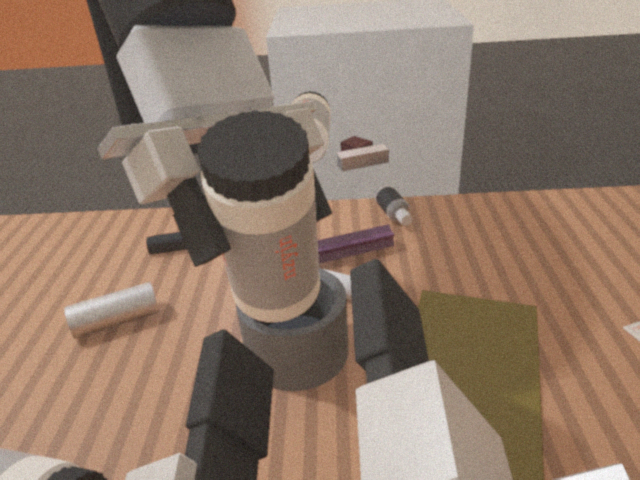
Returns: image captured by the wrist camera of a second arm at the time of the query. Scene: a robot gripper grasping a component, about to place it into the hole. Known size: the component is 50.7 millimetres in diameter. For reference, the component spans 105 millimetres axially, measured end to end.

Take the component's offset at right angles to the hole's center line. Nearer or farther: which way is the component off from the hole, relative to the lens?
Nearer

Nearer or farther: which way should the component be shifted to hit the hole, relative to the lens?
Farther

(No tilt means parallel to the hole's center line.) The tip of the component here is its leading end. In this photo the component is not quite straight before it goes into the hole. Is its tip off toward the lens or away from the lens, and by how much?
Away from the lens, 16°

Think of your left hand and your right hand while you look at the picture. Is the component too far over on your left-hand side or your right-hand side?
It's too far over on the left-hand side.

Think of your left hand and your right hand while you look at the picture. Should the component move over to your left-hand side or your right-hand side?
It should move over to the right-hand side.

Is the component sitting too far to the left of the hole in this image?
Yes
